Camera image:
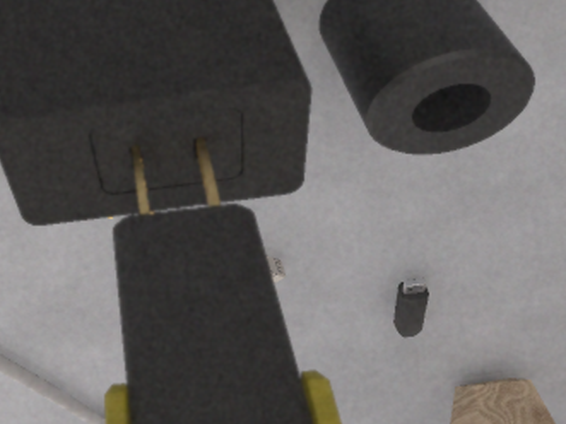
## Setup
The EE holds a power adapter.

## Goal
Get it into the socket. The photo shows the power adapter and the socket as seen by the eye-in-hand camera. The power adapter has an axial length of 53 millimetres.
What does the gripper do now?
Shift the power adapter 2 mm farther from the camera. Then push it straight in.
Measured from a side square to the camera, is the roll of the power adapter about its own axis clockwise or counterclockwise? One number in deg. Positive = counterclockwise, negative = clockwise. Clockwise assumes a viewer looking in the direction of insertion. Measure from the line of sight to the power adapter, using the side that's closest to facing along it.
-2
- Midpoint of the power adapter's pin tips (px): (168, 149)
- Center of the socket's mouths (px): (168, 153)
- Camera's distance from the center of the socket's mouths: 14.0 cm
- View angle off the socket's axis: 55°
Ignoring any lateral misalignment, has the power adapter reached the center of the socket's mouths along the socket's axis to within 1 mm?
Yes
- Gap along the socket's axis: 0 mm
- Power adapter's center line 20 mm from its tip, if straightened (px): (187, 246)
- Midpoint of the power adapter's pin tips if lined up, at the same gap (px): (168, 154)
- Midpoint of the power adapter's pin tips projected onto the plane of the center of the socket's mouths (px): (168, 148)
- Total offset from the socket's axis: 2 mm
